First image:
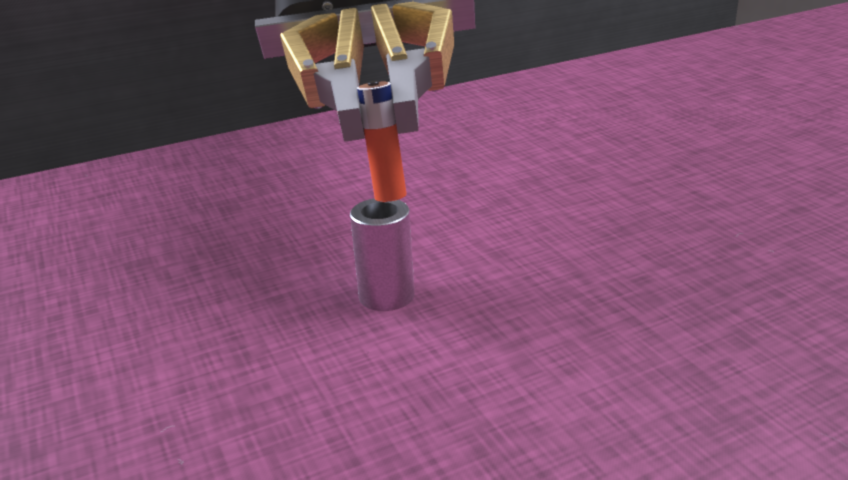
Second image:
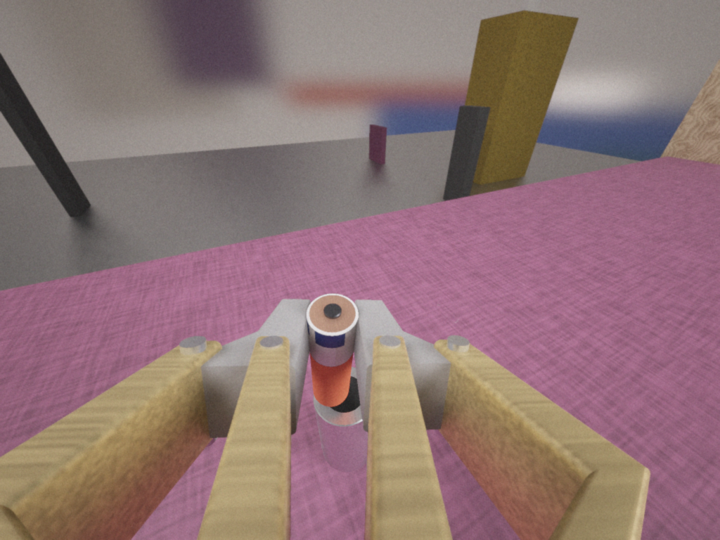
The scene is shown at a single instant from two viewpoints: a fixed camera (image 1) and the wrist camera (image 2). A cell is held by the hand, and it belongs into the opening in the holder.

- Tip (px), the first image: [390, 197]
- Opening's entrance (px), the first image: [379, 210]
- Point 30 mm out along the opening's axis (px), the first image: [374, 148]
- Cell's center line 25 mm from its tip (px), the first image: [382, 142]
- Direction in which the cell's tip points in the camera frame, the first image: [0.13, 0.93, 0.35]
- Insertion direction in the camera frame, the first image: [0.05, 0.87, 0.49]
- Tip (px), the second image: [331, 388]
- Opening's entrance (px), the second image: [344, 392]
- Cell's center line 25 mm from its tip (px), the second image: [331, 357]
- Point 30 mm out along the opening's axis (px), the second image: [342, 345]
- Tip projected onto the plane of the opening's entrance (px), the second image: [331, 396]
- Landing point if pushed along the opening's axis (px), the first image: [391, 208]
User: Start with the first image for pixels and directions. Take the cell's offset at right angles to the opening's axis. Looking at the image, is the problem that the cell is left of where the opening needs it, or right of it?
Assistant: It's right of it.
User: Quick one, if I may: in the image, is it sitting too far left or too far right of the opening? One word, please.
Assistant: right
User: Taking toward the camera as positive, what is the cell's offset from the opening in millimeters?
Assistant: -1.1 mm
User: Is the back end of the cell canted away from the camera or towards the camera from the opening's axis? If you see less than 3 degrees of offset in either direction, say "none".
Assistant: Away
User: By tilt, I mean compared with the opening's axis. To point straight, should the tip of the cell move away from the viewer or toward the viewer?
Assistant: away
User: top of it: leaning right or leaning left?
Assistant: left
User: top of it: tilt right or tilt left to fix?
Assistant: right
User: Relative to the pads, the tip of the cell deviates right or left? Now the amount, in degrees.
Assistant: 0.0 degrees
